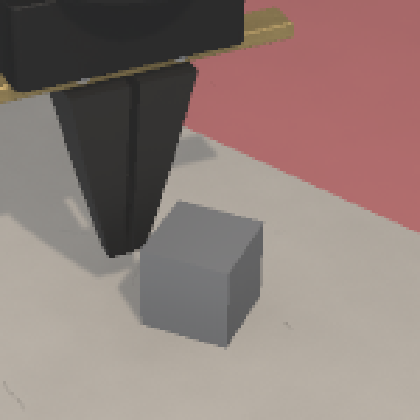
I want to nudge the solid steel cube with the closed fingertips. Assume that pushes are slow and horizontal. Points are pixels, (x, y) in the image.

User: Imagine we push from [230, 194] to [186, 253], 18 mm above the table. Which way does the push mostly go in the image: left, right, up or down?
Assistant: down

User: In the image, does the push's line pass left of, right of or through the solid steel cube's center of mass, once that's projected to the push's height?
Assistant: Left of it

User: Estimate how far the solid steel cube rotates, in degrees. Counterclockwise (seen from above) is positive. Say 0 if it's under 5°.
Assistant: 37
